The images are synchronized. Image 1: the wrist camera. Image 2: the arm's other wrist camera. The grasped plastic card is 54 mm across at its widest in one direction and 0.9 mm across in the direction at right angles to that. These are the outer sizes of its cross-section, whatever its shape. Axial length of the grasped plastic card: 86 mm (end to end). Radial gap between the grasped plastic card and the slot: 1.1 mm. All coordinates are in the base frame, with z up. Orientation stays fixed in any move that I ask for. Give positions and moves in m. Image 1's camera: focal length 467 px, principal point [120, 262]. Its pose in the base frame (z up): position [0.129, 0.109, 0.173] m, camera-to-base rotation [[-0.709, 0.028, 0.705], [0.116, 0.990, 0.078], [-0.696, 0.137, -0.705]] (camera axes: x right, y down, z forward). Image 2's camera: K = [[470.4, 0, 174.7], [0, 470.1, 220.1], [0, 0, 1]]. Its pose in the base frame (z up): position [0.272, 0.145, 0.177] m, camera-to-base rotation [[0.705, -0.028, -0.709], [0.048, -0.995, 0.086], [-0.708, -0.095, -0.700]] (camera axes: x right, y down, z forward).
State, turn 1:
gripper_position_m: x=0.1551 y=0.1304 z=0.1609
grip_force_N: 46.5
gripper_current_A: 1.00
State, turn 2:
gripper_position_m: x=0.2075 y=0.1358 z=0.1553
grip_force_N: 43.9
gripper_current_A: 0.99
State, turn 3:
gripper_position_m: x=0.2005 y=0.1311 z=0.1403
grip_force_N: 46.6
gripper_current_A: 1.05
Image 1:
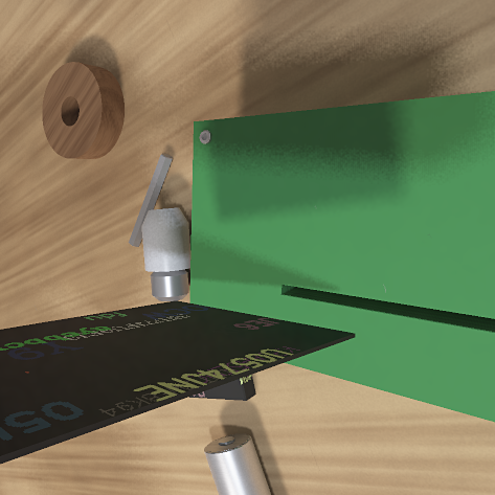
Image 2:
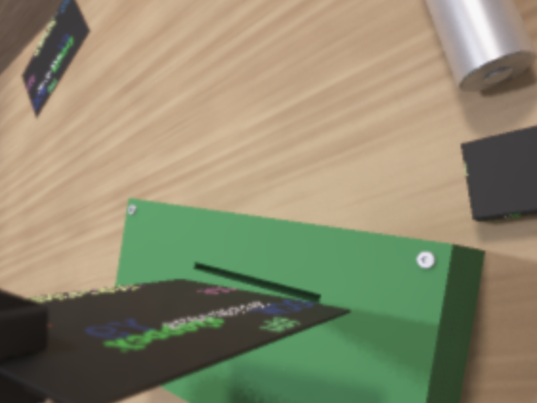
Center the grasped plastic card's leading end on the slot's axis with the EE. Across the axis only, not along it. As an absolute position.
x=0.1776 y=0.1335 z=0.1403
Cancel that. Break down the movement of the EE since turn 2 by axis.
x=-0.0070 y=-0.0047 z=-0.0150
